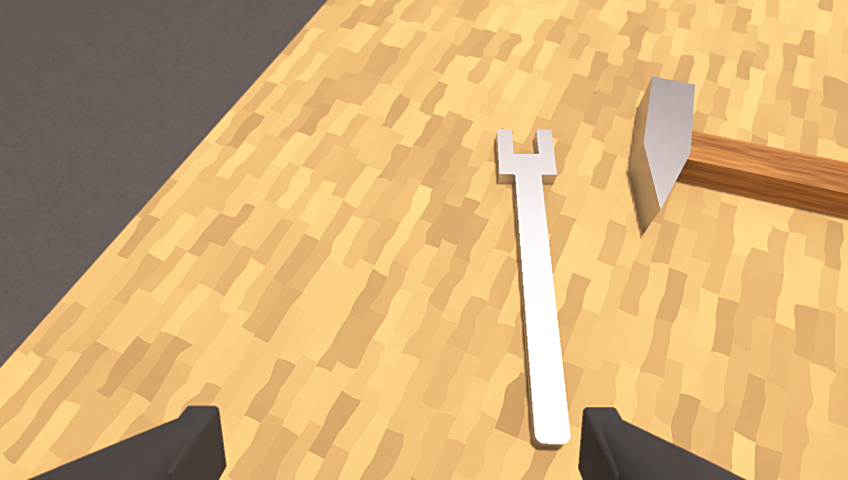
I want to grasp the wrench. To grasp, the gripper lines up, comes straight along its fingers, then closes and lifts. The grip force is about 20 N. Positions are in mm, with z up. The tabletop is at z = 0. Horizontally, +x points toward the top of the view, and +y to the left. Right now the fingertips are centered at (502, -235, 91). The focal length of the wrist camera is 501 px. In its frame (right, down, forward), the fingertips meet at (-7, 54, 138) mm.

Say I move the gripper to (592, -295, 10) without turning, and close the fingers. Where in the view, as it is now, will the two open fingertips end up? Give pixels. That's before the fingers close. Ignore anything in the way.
(438, 272) and (634, 271)

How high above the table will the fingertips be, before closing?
10 mm

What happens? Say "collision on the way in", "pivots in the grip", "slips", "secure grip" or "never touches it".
secure grip
